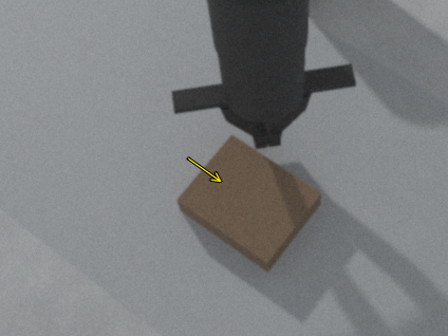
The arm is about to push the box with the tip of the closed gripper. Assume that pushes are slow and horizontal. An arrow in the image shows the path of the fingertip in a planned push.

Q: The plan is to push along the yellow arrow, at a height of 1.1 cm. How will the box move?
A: It slides along with almost no turn.
